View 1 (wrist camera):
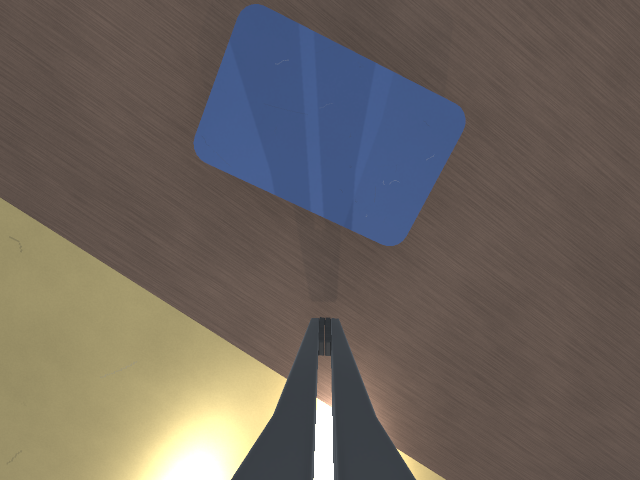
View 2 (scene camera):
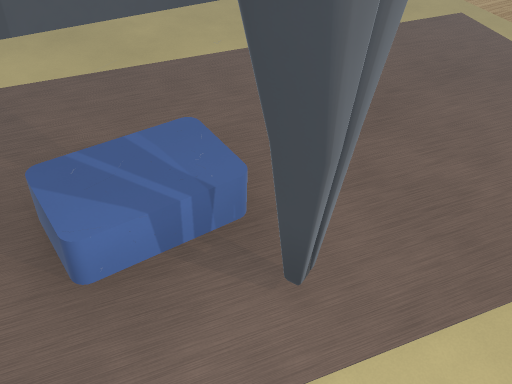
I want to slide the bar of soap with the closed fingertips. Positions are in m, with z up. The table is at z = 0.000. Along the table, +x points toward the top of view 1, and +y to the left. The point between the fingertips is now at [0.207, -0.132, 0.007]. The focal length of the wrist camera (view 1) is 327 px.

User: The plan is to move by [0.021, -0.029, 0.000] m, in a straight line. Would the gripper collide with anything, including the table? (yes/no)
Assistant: no
